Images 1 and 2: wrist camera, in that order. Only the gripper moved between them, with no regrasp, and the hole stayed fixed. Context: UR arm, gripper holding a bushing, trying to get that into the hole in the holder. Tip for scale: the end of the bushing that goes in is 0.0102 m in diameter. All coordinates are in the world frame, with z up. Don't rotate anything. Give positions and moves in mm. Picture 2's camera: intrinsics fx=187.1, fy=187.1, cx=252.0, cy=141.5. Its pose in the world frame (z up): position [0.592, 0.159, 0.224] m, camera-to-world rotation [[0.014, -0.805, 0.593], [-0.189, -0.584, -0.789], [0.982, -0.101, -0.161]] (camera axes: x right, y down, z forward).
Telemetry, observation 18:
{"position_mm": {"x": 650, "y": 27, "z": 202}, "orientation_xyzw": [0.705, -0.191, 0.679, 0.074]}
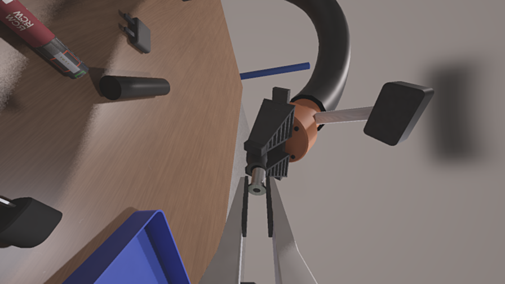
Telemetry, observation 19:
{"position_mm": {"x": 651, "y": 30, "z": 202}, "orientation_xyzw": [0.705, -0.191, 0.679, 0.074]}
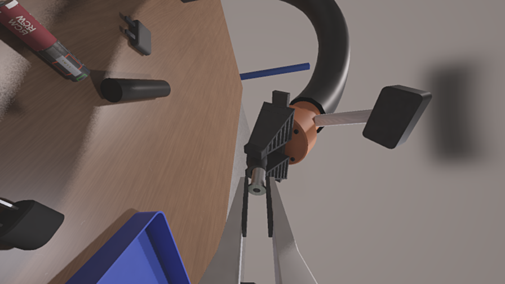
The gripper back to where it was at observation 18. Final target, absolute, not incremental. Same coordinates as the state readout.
{"x": 650, "y": 27, "z": 202}

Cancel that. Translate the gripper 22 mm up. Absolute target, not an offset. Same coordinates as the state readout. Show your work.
Now at {"x": 651, "y": 30, "z": 202}
Move by {"x": 0, "y": 0, "z": 22}
x: 651 + 0 = 651
y: 30 + 0 = 30
z: 202 + 22 = 224
Answer: {"x": 651, "y": 30, "z": 224}

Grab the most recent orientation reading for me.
[0.705, -0.191, 0.679, 0.074]
